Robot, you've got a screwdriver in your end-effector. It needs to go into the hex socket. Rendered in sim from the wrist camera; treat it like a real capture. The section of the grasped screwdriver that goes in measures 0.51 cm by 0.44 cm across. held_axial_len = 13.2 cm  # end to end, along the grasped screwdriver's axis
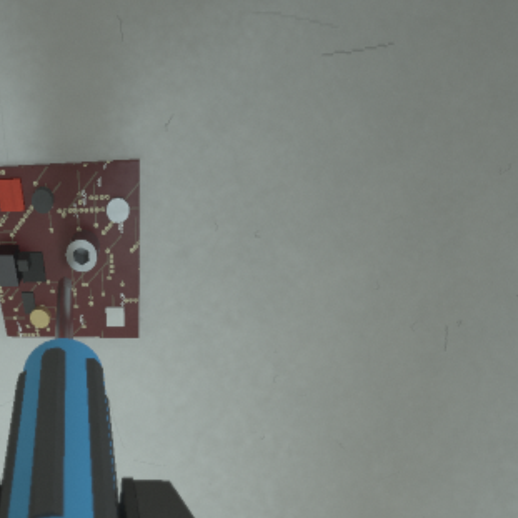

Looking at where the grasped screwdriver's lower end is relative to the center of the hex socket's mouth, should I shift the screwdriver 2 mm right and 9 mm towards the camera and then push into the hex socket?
No. Swing the screwdriver's tail end 7 deg left and 12 deg away from the camera, pivoting on its tip. Then make that move, and push it straight in.
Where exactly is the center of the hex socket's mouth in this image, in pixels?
x=81, y=256
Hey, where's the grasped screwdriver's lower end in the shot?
x=65, y=284
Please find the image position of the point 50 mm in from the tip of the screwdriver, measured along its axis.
x=63, y=350
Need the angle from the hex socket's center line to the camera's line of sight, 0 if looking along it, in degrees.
26 deg
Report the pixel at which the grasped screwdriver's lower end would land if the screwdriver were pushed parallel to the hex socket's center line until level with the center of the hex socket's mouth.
x=66, y=279
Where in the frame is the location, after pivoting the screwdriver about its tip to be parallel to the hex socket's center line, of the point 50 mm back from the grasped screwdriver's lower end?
x=31, y=374
